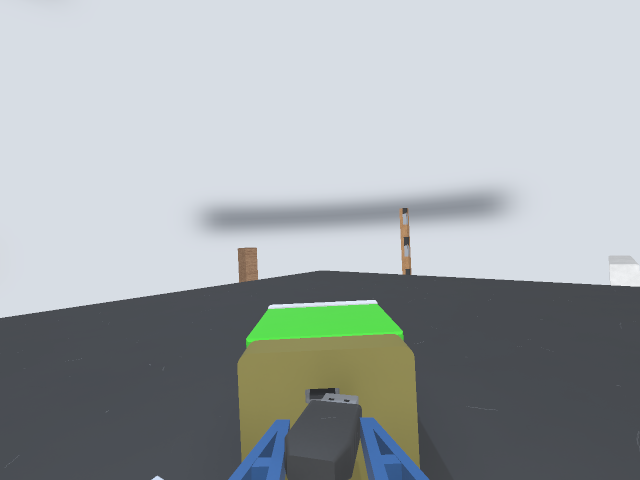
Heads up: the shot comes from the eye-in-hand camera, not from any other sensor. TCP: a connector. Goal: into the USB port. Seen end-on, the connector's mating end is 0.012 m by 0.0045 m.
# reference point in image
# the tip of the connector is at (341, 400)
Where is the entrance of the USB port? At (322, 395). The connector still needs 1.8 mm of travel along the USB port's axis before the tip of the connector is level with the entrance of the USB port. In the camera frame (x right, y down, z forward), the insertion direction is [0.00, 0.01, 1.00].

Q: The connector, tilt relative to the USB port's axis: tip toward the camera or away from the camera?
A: Away

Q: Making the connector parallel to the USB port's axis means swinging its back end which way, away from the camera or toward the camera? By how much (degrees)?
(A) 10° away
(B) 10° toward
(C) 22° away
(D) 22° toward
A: A
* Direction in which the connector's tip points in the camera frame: [0.24, 0.16, 0.96]
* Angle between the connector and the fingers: 17°

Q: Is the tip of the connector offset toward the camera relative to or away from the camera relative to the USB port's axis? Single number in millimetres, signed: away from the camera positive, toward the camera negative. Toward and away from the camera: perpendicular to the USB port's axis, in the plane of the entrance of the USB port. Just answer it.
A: 1.5

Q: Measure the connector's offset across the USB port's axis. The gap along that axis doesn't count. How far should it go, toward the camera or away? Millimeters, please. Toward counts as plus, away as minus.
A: +1.5 mm

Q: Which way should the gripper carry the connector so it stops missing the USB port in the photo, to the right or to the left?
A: It should carry it to the left.

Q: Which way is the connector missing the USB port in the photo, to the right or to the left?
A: It's missing it to the right.
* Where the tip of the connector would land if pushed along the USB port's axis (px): (341, 398)

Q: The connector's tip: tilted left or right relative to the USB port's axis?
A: Right

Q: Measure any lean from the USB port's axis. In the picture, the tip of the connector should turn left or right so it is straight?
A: left
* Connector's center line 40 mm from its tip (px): (312, 467)
